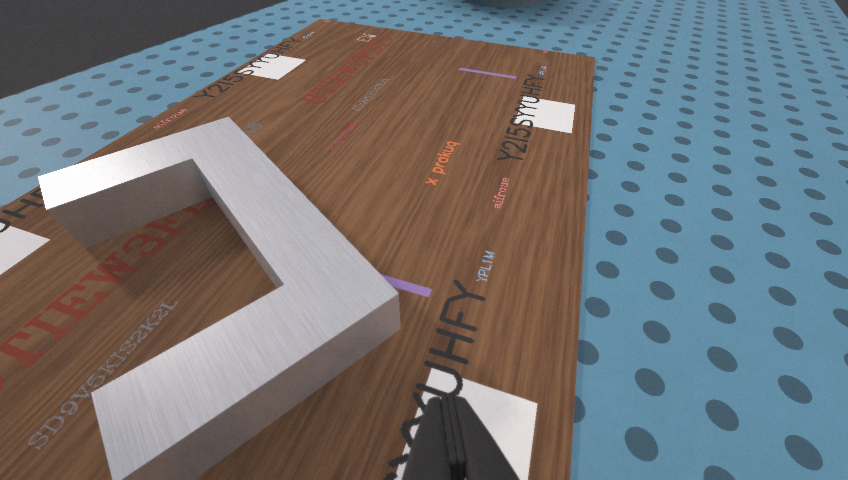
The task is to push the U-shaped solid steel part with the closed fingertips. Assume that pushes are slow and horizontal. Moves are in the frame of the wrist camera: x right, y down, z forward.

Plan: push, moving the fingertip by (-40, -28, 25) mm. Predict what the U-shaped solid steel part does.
It slides along with almost no turn.

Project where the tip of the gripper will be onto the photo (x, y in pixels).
(335, 299)

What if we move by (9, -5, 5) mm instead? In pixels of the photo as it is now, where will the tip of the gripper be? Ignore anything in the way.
(473, 381)

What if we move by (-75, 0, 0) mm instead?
(202, 403)

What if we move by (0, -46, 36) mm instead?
(441, 251)

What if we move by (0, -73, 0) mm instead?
(446, 165)
